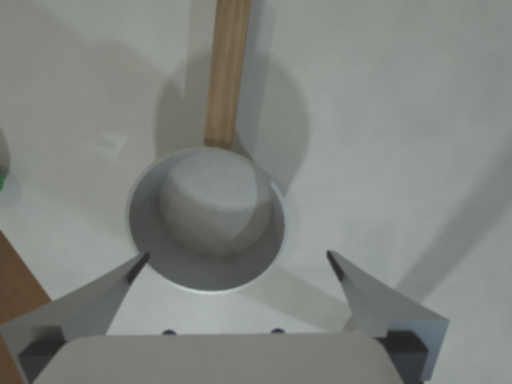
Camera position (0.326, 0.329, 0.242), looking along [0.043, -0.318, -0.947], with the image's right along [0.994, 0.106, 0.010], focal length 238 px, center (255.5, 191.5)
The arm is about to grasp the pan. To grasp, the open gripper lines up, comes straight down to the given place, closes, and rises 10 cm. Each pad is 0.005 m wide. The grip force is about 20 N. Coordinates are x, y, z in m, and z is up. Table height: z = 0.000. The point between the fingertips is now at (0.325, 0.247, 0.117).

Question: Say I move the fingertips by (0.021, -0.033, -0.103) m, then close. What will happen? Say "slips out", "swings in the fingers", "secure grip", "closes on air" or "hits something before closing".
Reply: swings in the fingers

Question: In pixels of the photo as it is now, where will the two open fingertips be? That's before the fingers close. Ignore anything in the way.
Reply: (210, 227) and (311, 226)

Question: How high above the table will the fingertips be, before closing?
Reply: 0.014 m
